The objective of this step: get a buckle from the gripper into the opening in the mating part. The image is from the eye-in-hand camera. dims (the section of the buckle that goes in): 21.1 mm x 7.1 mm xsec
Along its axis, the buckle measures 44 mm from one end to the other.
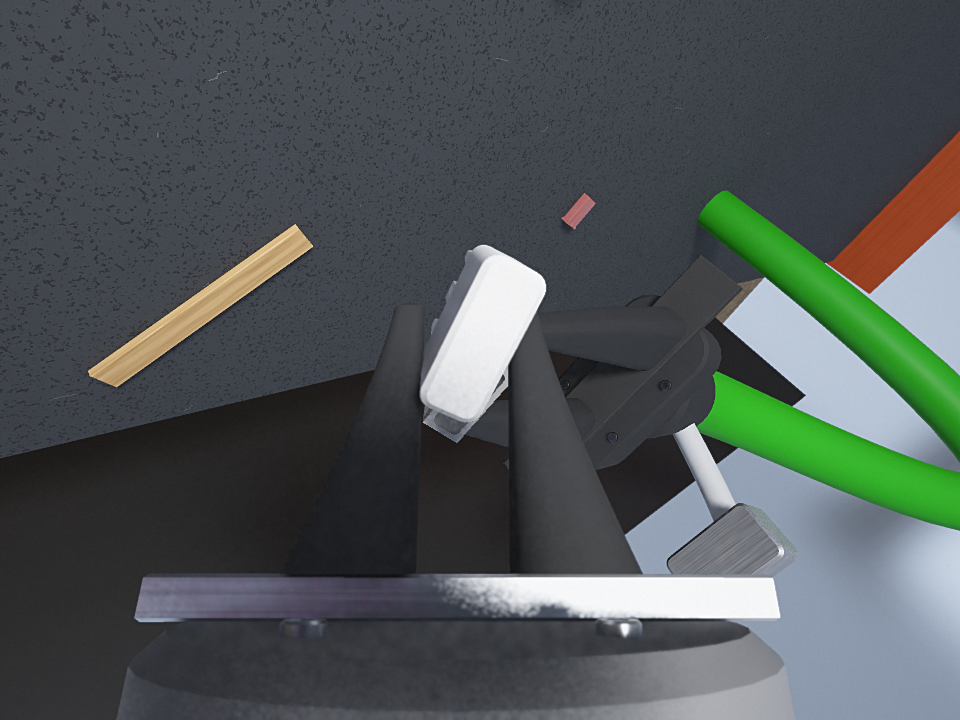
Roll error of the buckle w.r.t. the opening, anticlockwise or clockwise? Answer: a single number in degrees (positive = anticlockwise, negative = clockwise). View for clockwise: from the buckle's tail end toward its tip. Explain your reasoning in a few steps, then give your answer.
Across its tip, its midline runs from x=445, y=332 to x=482, y=256
Matched to the opening, that would run from x=439, y=328 to x=488, y=260
So it's rolled about 10° anticlockwise
Answer: 10
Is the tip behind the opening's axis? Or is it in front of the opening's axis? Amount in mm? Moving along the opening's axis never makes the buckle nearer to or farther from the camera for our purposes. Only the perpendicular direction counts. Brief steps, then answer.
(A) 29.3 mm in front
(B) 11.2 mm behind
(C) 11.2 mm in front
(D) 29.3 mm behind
Tip at x=463, y=295, opening at x=468, y=399
Gap along the axis ≈ 3.5 mm
Pushed straight in, it lands at x=463, y=290
Its miss has a component of 109.2 px toward the viewer
Scale that way ≈ 3.73 px/mm
Offset = 109.2 / 3.73 = 29.3 mm
Answer: A
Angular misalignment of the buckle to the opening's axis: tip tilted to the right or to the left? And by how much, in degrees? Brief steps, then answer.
Tip at x=463, y=295
30 mm back along its center line: x=474, y=323
If it were straight, that would be at x=462, y=351
The difference has a component of 12.0 px to the right
At about 5.78 px/mm, that's 12.0 / 5.78 = 2.1 mm
Its tail end leans asin(2.1 / 30) = 4° that way, so its tip points to the left
Answer: 4 deg left
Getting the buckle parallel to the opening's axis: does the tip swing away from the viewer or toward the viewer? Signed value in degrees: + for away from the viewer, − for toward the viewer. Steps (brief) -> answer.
If it were straight, the buckle would be seen about 19° from end-on
It's seen about 10° from end-on
Its tail end leans 19 - 10 = 9° toward the viewer, so its tip points away from the viewer
Answer: -9
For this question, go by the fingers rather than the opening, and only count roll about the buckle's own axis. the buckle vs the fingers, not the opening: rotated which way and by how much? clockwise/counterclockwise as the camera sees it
clockwise, 26°
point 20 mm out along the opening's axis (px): x=468, y=445
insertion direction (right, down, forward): [-0.02, -0.44, 0.90]
